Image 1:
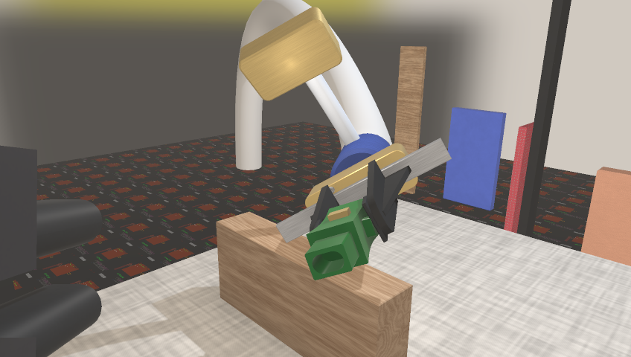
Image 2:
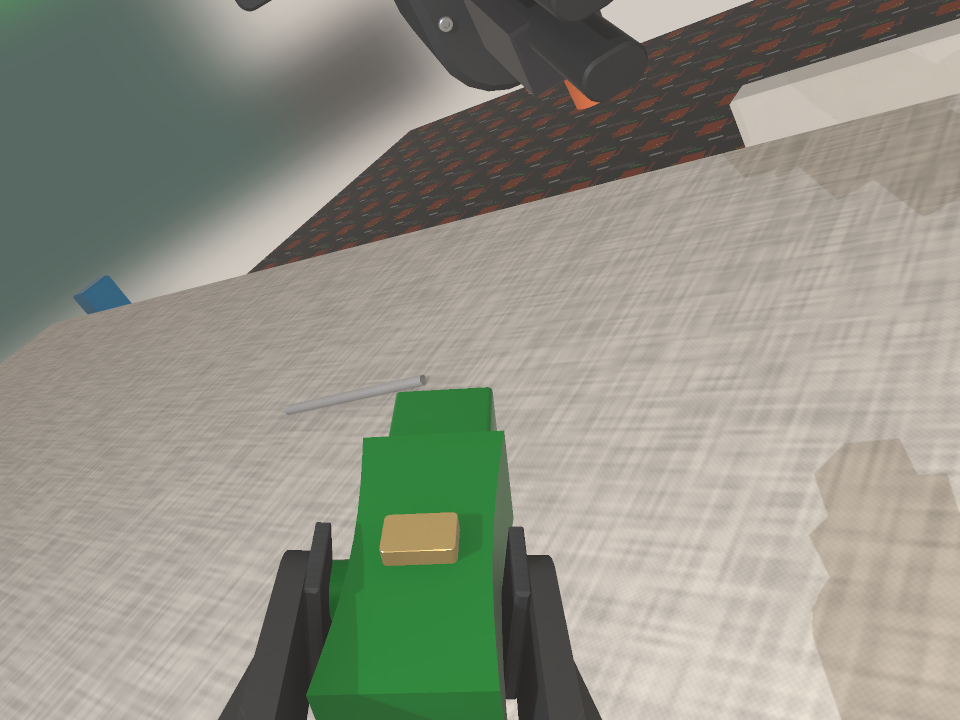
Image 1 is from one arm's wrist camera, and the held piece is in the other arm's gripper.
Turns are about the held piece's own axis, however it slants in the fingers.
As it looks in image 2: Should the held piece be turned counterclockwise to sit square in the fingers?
No
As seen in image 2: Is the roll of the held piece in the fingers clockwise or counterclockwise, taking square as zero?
Counterclockwise
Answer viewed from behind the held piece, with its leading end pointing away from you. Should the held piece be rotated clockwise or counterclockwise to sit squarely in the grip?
Clockwise
